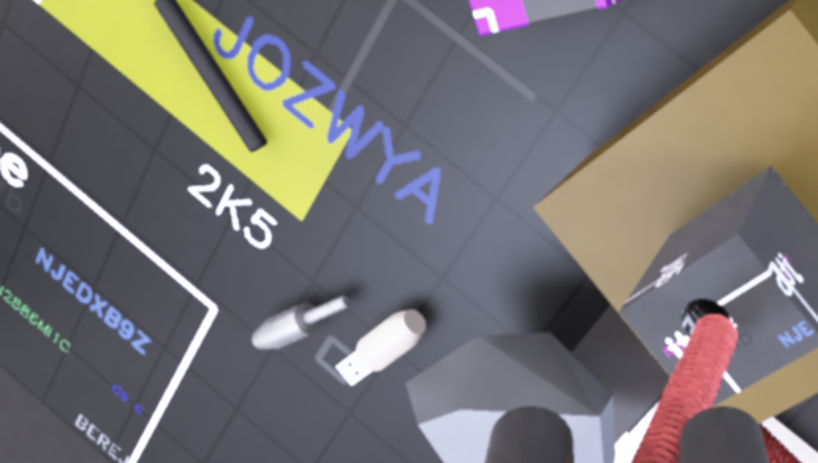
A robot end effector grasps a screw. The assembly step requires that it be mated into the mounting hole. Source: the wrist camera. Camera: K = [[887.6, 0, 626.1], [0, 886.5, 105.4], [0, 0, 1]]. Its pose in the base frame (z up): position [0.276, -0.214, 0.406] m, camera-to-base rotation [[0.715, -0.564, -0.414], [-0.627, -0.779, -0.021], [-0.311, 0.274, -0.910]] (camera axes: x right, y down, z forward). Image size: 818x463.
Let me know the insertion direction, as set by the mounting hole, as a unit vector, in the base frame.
[0.00, 0.00, -1.00]
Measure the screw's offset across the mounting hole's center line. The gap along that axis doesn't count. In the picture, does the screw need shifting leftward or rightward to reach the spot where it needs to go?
It needs shifting leftward.
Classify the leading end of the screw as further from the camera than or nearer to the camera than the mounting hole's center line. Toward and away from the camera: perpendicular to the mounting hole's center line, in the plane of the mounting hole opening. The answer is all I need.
Nearer
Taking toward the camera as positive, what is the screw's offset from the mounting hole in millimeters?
1.4 mm
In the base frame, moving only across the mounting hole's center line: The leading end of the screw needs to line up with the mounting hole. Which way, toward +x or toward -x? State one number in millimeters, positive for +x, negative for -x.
-2.5
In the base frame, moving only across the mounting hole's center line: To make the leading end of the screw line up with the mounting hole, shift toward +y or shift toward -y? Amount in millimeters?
+y, 1.5 mm
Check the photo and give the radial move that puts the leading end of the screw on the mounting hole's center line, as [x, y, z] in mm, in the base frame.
[-2.5, 1.5, 0.0]
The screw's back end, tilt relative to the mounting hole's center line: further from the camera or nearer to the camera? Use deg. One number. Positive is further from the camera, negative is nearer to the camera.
0
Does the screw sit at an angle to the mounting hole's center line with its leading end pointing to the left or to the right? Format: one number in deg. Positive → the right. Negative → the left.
0
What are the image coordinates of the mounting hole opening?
[706, 321]
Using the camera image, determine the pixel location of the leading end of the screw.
[716, 332]
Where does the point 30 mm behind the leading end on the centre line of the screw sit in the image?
[673, 433]
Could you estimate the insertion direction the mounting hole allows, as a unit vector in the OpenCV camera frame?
[0.31, -0.27, 0.91]
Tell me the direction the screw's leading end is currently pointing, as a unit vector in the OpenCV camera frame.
[0.31, -0.27, 0.91]
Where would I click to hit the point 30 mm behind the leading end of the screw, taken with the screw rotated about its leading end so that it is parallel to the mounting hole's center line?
[673, 433]
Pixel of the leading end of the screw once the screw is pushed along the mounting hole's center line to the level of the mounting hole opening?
[721, 321]
